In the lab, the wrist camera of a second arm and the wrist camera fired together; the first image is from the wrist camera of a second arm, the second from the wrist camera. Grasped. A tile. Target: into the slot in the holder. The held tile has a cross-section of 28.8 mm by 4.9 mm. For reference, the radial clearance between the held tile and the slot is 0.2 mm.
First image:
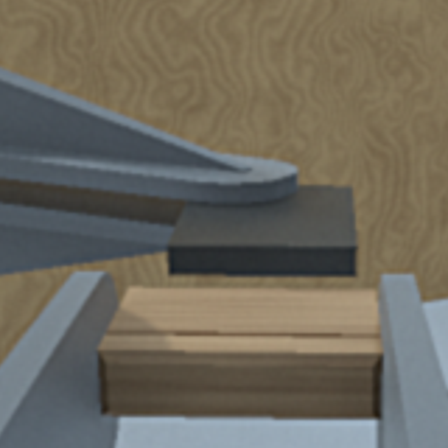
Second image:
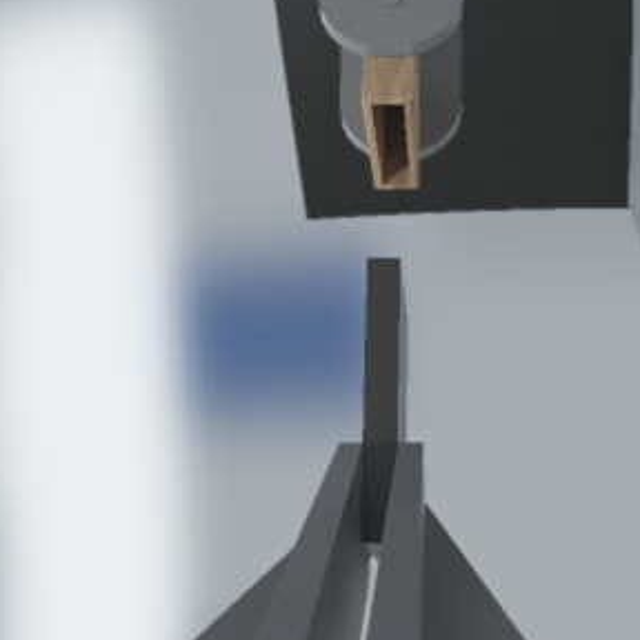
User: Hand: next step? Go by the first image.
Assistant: It's lined up and straight, so guide it straight in.
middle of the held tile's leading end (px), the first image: (261, 261)
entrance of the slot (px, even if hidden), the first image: (252, 317)
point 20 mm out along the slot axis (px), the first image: (260, 274)
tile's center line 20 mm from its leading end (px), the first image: (268, 228)
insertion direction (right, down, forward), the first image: [-0.02, 0.31, -0.95]
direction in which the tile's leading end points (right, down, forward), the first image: [-0.02, 0.32, -0.95]
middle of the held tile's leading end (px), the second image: (389, 291)
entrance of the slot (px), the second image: (392, 148)
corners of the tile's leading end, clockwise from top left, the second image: (367, 257), (400, 257), (408, 320), (380, 320)
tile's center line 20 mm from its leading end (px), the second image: (387, 411)
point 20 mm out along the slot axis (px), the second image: (390, 254)
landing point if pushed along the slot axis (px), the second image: (391, 147)
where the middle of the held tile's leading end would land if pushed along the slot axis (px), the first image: (251, 316)
